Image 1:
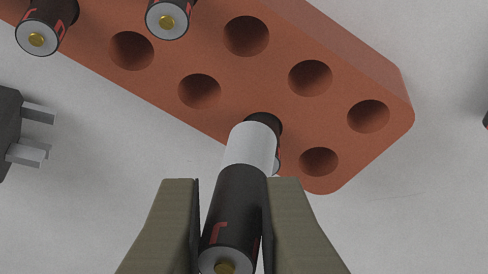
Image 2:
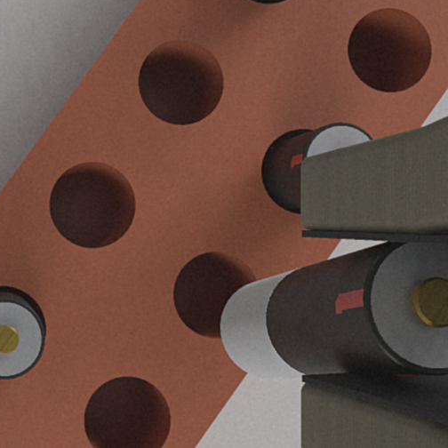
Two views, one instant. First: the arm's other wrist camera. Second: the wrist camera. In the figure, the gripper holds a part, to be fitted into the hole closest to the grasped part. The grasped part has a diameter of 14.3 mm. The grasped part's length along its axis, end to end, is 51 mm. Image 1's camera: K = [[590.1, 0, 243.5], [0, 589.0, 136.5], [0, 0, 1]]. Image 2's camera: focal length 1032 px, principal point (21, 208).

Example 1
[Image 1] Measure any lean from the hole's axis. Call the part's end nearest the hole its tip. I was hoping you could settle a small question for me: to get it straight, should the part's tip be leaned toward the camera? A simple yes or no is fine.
Yes
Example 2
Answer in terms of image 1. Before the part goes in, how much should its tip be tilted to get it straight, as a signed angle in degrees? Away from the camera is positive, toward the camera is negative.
-4°
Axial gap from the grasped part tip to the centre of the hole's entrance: 53 mm
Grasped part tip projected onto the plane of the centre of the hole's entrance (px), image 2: (194, 309)
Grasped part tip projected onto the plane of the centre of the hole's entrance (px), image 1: (253, 47)
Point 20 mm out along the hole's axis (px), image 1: (245, 66)
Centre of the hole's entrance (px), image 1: (245, 36)
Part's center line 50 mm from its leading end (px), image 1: (225, 266)
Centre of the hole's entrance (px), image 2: (216, 294)
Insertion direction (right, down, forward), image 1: [0.02, -0.63, 0.77]
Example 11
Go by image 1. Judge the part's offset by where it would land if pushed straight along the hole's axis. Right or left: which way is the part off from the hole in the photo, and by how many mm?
Right, 3 mm
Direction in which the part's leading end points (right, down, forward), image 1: [0.14, -0.58, 0.80]
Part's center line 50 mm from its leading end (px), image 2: (433, 303)
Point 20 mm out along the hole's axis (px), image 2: (241, 299)
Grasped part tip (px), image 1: (252, 140)
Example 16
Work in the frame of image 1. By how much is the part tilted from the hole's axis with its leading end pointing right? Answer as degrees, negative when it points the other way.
7
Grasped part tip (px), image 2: (267, 329)
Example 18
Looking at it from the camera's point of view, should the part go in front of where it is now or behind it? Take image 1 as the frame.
front
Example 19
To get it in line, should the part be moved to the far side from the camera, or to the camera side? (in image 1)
To the camera side, 4 mm.
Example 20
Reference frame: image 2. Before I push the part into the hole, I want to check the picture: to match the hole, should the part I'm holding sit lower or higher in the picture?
higher
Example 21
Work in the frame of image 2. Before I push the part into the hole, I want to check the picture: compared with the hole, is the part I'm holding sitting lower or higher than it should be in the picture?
lower
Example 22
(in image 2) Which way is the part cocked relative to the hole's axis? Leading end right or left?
Left
